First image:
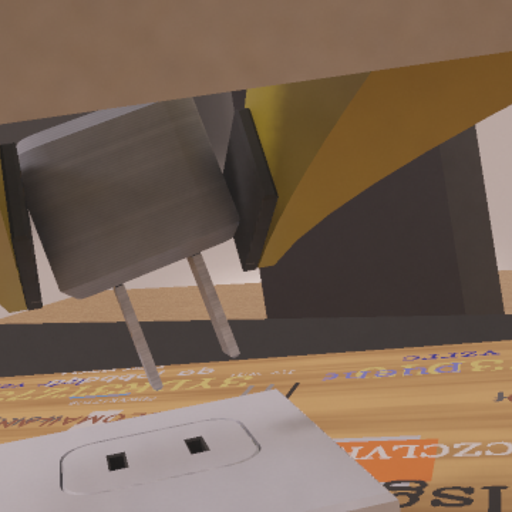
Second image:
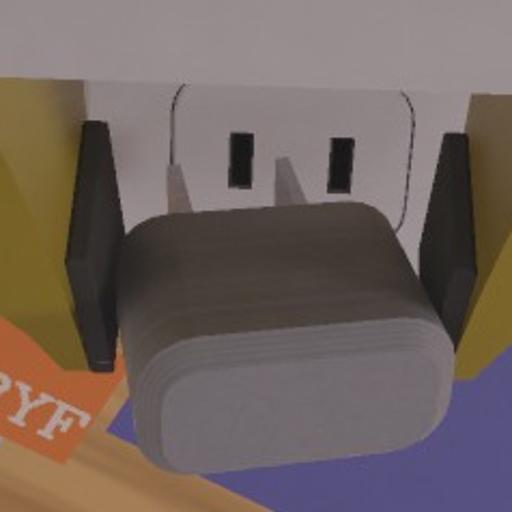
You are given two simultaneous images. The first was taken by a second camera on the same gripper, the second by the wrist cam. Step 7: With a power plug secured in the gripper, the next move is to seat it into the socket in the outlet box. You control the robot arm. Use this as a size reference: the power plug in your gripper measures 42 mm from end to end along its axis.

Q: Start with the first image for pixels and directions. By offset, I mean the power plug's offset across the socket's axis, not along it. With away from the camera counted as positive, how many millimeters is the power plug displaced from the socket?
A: -2.0 mm

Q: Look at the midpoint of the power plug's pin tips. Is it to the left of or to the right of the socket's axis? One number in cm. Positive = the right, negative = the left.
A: 0.78

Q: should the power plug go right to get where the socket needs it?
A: no

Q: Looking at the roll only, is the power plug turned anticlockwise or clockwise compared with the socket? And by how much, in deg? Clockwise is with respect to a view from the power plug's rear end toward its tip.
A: Anticlockwise, 1°

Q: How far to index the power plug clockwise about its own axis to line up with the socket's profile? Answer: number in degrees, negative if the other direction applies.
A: 1

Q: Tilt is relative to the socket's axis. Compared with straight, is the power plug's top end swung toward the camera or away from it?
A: The top end is swung away from the camera.

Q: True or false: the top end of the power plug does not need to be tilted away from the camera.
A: True

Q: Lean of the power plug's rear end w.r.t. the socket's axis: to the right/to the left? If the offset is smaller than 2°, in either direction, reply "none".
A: Left

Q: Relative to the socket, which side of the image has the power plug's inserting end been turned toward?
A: Right
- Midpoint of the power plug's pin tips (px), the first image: (195, 370)
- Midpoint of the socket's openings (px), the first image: (157, 453)
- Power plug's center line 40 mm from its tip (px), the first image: (101, 130)
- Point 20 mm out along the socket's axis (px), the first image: (137, 327)
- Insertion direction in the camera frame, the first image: [0.16, 0.99, 0.00]
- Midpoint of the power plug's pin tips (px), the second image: (227, 183)
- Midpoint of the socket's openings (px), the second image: (291, 163)
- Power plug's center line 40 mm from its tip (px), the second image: (297, 395)
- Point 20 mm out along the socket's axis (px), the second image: (290, 237)
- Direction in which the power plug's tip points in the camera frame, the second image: [-0.24, -0.50, 0.84]
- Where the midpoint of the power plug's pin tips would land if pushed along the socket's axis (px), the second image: (231, 141)
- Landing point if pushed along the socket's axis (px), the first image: (207, 448)
